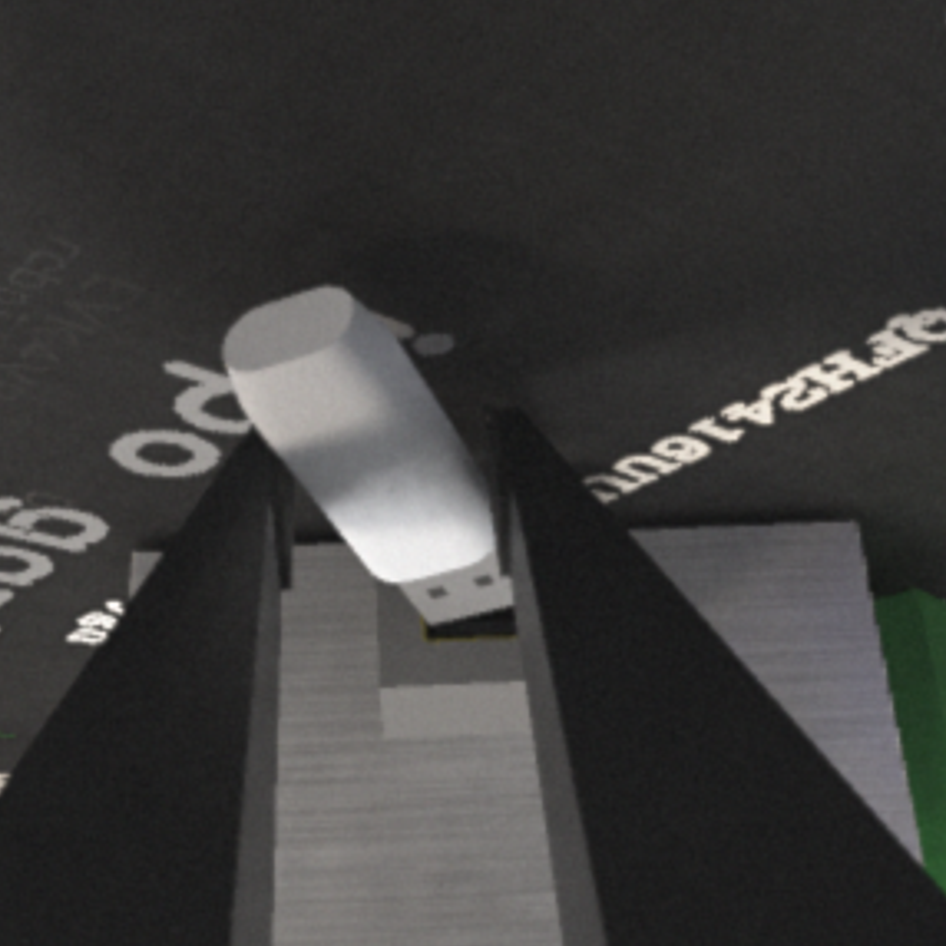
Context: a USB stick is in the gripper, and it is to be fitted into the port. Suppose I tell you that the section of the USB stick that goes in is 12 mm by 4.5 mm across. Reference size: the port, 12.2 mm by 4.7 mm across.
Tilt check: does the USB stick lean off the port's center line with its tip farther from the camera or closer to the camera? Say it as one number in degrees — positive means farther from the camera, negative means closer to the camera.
-11
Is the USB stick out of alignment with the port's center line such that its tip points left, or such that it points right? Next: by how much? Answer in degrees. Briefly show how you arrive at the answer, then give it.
Tip at (479, 596)
30 mm back along its center line: (364, 437)
If it were straight, that would be at (486, 481)
The difference has a component of 127.0 px left
At about 10.61 px/mm, that's 127.0 / 10.61 = 12.0 mm
Its rear end leans asin(12.0 / 30) = 24° that way, so its tip points right
Final answer: Right, 24°
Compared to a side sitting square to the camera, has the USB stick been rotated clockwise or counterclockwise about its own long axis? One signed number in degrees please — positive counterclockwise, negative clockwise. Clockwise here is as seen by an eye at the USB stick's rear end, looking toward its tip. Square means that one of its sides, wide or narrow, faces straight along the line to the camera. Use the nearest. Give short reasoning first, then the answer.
Across its tip, its midline runs from (428, 608) to (531, 583)
Square to the camera, that would run from (434, 628) to (523, 563)
So it's rolled about 27° clockwise
Final answer: -27
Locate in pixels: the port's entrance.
(478, 617)
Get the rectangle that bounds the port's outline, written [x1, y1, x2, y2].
[423, 595, 533, 639]
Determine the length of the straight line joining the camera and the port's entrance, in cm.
17.9 cm
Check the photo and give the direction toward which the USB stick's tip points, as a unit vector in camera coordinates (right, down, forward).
[0.40, 0.62, 0.68]
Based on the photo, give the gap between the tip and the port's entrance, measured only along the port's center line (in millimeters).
6.6 mm
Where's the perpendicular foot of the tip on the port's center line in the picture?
(479, 596)
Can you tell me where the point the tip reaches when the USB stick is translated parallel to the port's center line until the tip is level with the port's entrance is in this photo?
(478, 617)
